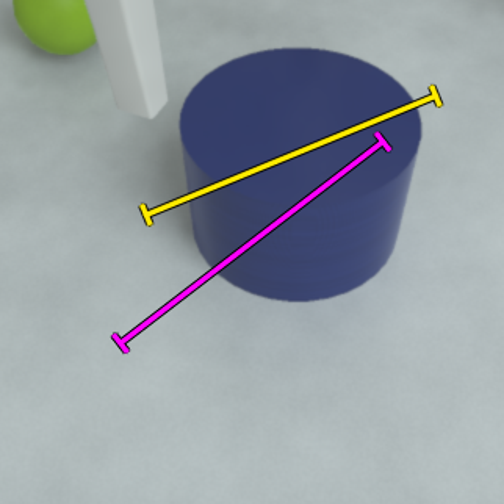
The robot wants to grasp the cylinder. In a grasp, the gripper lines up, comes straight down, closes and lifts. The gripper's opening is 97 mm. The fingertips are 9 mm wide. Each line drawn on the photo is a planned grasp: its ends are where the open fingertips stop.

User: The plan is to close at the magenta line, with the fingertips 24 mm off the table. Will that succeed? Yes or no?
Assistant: No
